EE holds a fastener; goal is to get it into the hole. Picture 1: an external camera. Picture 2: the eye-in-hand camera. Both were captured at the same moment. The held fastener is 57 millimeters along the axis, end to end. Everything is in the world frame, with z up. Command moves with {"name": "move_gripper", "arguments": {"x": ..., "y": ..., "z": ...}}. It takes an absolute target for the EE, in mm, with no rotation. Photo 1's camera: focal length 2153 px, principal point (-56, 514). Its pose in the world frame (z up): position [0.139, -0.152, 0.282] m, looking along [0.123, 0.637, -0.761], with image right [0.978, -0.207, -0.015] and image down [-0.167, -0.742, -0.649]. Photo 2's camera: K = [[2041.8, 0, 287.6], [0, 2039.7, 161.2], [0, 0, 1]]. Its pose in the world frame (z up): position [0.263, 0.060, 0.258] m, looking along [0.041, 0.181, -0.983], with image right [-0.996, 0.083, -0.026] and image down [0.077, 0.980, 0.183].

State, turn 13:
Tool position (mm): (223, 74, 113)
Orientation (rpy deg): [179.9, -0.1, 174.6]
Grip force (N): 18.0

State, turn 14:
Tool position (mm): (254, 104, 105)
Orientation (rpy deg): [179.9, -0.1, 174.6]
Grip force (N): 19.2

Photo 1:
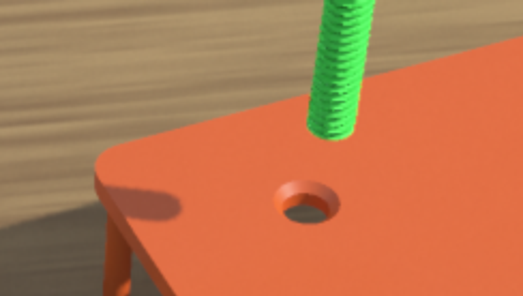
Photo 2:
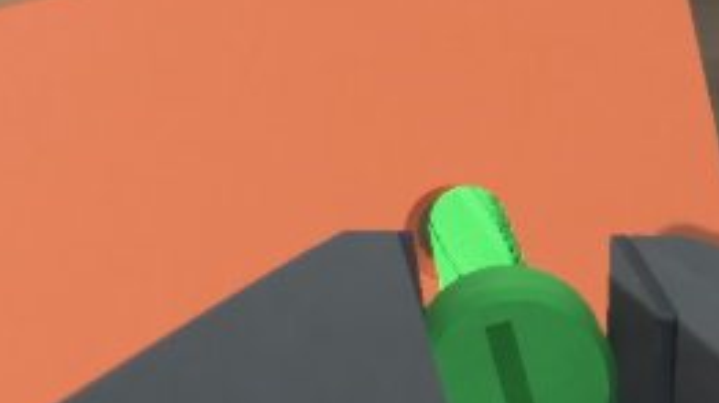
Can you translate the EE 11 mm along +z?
{"name": "move_gripper", "arguments": {"x": 254, "y": 104, "z": 116}}
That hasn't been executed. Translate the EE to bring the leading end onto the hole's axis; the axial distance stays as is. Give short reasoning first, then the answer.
Now at (254, 104, 105)
Move by (1, 6, 0)
x: 254 + 1 = 255
y: 104 + 6 = 110
z: 105 + 0 = 105
So: {"name": "move_gripper", "arguments": {"x": 255, "y": 110, "z": 105}}
